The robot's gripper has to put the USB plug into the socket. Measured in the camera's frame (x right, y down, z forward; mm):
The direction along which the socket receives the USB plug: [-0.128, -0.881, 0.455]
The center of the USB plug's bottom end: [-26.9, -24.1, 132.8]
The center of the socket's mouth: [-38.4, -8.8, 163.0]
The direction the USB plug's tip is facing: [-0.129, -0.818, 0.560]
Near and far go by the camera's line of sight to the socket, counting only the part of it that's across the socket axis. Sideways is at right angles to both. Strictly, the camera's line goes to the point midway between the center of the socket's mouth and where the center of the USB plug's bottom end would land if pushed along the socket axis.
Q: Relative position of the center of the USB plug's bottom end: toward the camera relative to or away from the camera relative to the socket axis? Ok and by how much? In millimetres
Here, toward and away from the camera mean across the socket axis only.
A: toward, 35.4 mm
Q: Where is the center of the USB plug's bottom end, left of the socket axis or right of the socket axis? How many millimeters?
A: right, 5.4 mm
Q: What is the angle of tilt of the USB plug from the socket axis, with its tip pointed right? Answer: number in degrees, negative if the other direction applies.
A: 1
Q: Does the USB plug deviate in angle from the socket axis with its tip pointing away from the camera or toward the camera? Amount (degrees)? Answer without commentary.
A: away, 7°
